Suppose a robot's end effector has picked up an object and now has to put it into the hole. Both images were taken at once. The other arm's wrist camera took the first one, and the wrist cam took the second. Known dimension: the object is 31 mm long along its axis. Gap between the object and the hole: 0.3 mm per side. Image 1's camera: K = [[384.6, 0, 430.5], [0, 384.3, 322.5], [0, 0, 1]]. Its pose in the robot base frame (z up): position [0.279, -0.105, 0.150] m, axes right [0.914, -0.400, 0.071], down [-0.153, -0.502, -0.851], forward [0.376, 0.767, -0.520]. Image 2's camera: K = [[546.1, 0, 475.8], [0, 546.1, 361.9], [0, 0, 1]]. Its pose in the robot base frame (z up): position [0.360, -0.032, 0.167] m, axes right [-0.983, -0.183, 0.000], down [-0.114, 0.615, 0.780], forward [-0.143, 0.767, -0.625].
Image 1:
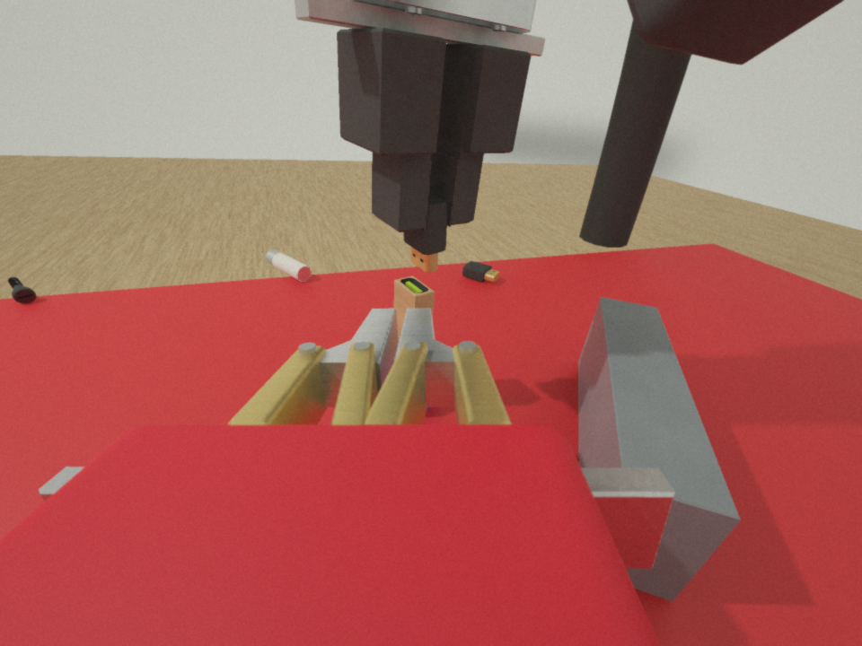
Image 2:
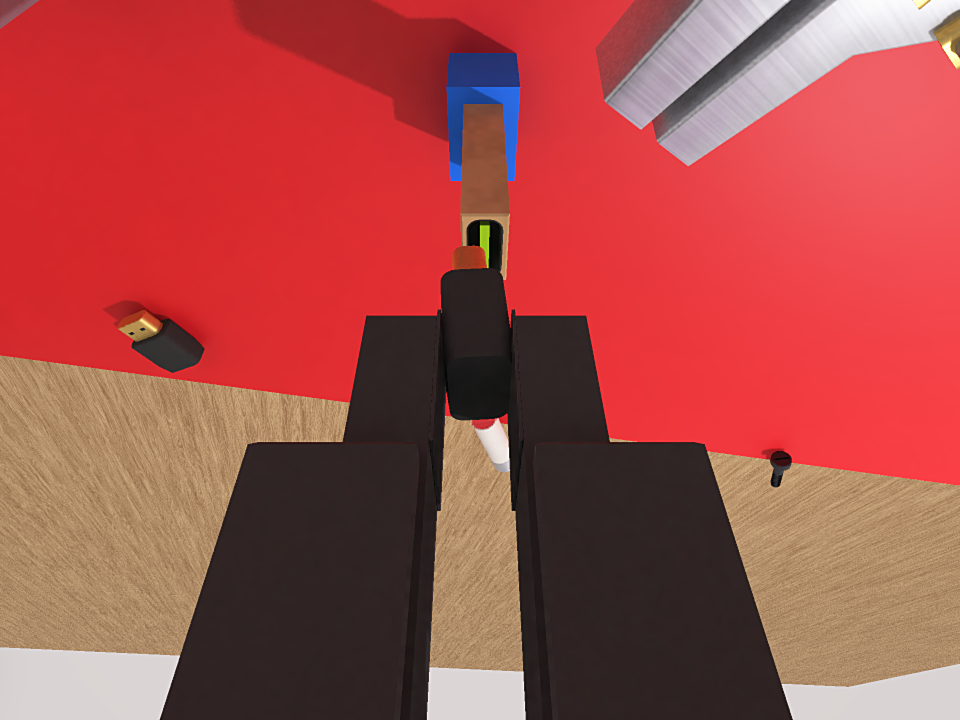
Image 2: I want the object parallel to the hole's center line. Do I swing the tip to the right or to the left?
Right
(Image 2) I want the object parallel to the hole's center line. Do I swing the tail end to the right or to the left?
Left
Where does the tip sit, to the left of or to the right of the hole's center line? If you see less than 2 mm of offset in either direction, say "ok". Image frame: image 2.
Left
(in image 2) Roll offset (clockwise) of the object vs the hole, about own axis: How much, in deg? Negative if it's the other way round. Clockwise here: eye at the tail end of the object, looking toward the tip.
0
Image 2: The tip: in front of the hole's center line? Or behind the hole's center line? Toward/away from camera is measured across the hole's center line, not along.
In front
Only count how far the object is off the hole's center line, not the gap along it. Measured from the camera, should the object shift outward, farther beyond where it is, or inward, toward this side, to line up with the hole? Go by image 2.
Outward
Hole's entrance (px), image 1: [414, 285]
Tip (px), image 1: [423, 265]
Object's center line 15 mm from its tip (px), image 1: [424, 234]
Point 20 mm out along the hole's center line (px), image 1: [416, 244]
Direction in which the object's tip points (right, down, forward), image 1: [-0.03, 0.82, 0.57]
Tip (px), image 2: [469, 274]
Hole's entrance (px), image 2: [484, 249]
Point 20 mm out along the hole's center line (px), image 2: [485, 313]
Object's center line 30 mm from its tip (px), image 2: [479, 386]
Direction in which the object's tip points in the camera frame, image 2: [-0.07, -0.77, 0.64]
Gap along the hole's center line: 10 mm
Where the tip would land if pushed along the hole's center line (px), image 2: [469, 242]
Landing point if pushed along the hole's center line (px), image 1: [422, 285]
